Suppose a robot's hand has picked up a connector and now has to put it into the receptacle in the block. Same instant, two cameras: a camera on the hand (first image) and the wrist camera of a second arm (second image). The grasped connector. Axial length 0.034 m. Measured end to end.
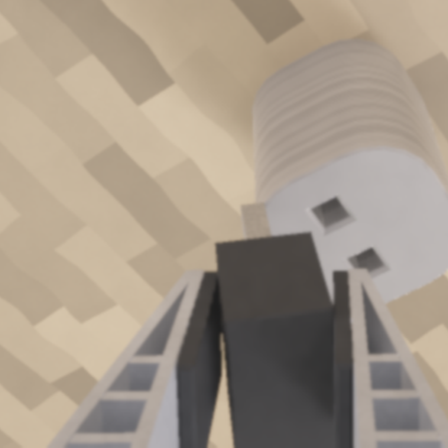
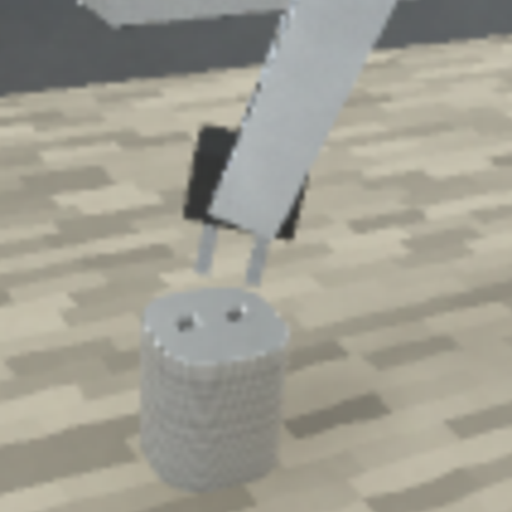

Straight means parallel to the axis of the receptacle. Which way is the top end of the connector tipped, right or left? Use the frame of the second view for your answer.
It's tipped right.

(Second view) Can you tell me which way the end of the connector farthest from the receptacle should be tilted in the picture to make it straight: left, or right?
Left

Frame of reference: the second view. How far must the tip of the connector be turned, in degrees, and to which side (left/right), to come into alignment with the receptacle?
7 degrees, right

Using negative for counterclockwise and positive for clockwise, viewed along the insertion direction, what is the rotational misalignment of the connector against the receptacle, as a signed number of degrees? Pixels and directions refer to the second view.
+28°

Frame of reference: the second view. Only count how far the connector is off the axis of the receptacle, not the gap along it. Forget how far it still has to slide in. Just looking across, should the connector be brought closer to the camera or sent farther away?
closer

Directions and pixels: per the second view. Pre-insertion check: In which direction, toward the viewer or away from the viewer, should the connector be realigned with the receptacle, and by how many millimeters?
Toward the viewer, 14.7 mm

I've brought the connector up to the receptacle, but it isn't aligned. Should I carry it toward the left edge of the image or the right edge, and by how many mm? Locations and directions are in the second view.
The left edge, 2.9 mm

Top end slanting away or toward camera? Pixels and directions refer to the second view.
toward

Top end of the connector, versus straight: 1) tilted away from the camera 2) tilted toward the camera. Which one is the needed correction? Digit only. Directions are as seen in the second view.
1
